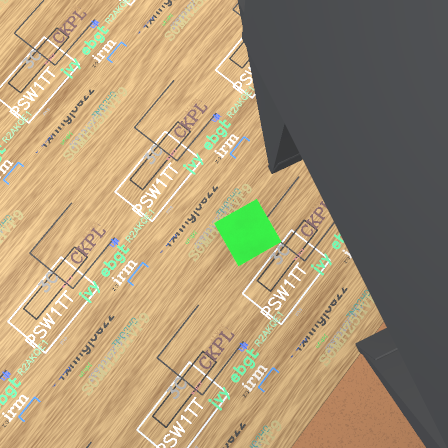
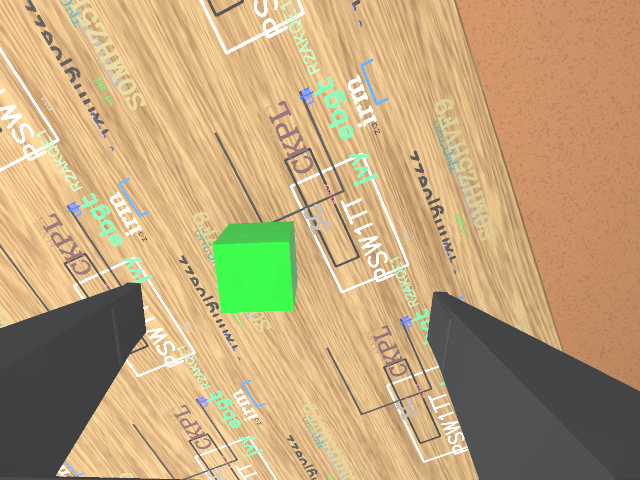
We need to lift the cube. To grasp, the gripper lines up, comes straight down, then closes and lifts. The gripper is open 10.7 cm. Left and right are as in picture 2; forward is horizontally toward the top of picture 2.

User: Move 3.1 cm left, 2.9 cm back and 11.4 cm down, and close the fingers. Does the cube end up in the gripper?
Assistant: Yes.
